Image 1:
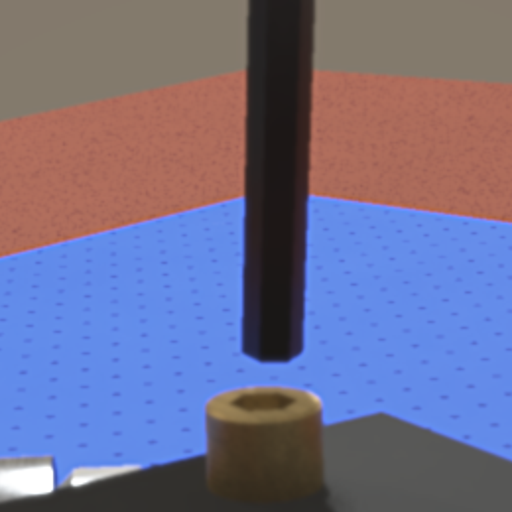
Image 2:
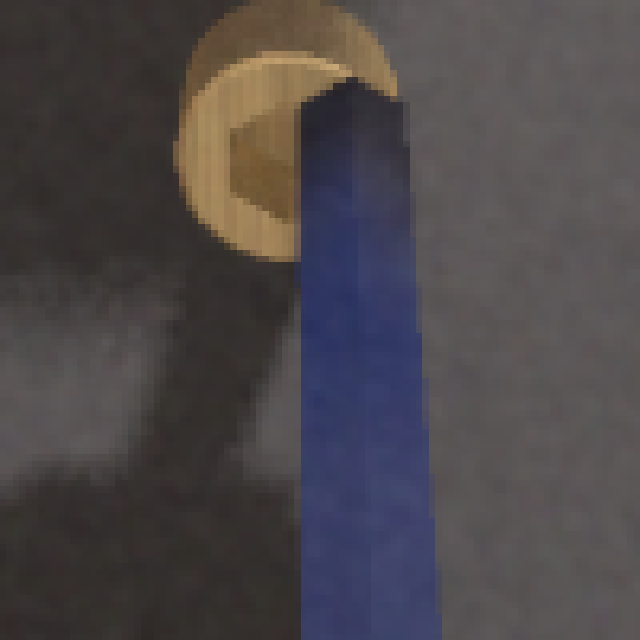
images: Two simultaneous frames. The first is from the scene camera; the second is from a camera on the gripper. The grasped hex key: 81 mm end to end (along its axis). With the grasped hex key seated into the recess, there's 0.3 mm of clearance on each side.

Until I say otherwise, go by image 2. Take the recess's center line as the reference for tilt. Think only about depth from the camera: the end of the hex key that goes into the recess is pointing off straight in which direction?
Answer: Toward the camera
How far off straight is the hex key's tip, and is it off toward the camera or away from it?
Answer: 3.6°, toward the camera
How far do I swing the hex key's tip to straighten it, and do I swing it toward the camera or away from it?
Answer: 3.6°, away from the camera
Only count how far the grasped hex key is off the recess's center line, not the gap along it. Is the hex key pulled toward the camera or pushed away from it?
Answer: pulled
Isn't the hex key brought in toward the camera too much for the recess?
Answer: Yes
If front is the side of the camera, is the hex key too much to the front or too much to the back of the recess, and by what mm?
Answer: Too much to the front, 3.5 mm.
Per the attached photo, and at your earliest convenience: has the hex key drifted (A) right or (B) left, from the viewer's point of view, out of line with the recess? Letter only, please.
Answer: A
